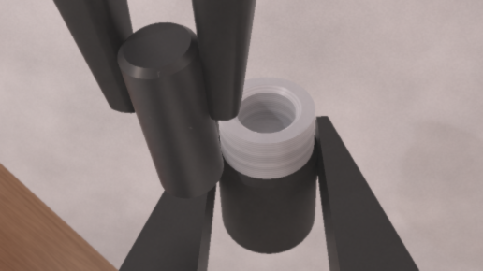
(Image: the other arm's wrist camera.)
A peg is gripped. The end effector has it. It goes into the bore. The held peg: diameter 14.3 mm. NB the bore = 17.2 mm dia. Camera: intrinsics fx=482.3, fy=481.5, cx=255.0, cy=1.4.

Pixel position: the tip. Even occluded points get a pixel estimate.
(192, 171)

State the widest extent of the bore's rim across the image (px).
60

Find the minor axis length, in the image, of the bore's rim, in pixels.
41

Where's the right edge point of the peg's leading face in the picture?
(218, 168)

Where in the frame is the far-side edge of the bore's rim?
(263, 88)

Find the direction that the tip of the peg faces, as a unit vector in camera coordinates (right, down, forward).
[0.08, 0.79, 0.61]

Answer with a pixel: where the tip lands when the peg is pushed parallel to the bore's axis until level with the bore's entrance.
(195, 198)

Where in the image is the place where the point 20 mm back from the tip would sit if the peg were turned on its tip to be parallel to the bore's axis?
(183, 102)

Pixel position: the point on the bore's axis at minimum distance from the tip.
(265, 82)

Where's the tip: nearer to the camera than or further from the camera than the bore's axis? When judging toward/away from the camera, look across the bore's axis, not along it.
Nearer

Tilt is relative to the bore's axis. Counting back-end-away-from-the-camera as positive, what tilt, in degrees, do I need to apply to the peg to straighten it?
7.8 degrees

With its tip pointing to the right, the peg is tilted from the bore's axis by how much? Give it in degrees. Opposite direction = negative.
+3.8
